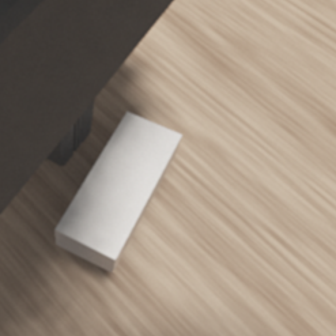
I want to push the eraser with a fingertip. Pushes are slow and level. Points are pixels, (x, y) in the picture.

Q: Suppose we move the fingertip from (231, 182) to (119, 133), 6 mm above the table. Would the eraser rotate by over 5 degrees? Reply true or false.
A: true
